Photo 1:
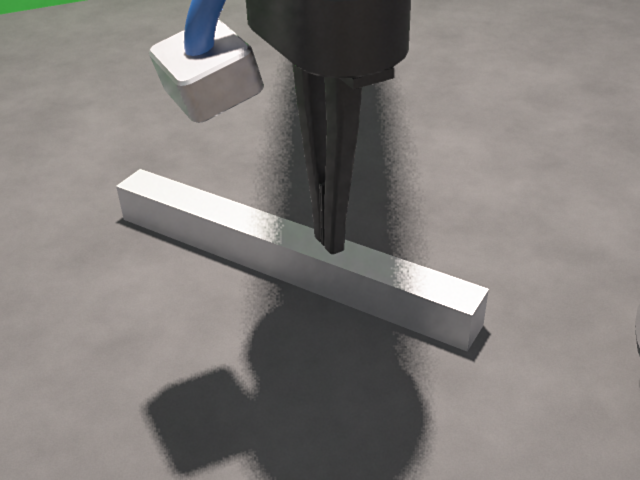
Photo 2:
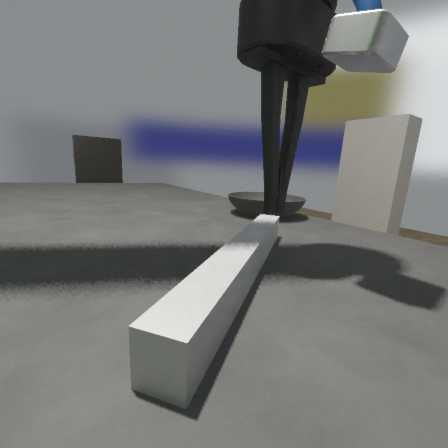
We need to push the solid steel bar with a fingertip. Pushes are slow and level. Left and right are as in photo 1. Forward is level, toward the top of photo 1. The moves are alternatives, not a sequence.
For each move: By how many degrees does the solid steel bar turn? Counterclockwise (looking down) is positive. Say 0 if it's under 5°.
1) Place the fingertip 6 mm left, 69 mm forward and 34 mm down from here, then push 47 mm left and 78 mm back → -29
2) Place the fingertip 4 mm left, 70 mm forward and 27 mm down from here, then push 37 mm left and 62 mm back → -21
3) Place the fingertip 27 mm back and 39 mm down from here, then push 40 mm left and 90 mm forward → 0
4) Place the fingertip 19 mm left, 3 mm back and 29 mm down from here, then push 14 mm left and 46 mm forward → 0
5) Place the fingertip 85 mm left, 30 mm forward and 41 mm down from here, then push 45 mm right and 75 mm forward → -29
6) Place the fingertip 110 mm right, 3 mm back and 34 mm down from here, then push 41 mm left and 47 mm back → -13
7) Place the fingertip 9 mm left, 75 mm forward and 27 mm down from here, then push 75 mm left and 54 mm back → 20
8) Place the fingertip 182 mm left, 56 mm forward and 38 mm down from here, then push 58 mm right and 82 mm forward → -16
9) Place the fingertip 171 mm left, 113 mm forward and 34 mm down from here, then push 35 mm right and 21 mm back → 0
